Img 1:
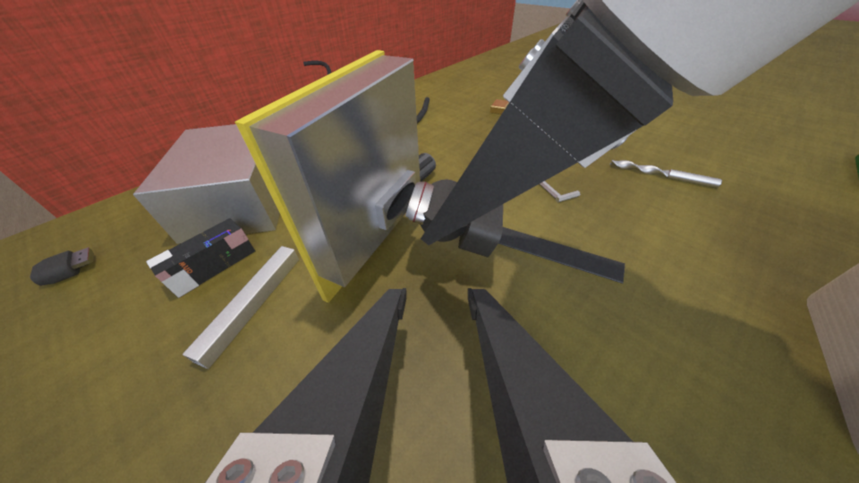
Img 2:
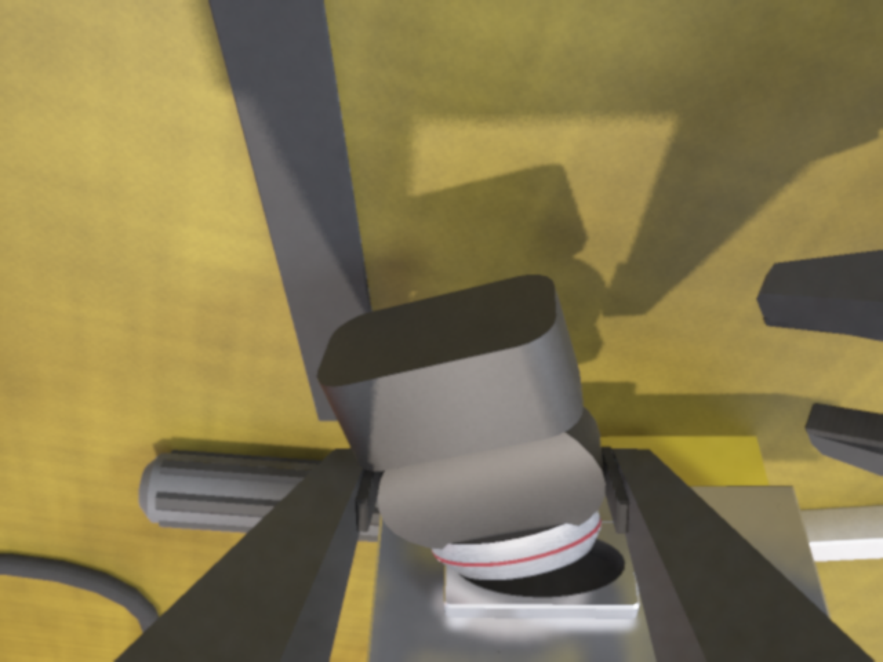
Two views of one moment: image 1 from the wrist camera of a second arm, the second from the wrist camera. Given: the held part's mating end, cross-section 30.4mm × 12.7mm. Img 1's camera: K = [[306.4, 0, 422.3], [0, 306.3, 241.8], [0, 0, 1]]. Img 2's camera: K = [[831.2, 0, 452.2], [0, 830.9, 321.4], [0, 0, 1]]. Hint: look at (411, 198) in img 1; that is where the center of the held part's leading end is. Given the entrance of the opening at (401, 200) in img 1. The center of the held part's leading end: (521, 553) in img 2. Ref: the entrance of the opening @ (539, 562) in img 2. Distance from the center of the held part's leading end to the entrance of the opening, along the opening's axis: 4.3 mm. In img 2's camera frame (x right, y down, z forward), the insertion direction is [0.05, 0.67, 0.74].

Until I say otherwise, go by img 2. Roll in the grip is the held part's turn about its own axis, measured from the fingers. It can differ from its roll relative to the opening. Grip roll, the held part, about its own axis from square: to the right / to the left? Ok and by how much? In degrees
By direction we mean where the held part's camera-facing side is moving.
3° left

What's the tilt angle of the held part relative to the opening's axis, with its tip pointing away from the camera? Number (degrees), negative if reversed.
-16

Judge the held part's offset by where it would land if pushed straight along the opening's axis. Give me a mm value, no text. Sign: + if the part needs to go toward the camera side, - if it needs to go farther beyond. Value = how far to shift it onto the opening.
-1

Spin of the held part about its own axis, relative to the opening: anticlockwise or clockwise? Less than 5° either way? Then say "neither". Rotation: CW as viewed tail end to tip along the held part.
neither

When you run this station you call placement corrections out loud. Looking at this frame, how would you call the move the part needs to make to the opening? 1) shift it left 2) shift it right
2

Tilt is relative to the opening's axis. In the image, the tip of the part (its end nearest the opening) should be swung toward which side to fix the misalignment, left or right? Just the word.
left

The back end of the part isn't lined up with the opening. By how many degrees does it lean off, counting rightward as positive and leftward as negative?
-17°
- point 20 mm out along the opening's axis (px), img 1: (434, 210)
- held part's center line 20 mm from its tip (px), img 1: (446, 209)
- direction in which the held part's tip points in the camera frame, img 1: [-0.95, -0.30, -0.05]
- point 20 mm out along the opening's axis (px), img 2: (542, 506)
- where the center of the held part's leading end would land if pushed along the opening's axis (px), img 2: (521, 564)
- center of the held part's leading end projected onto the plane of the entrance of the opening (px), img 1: (404, 196)
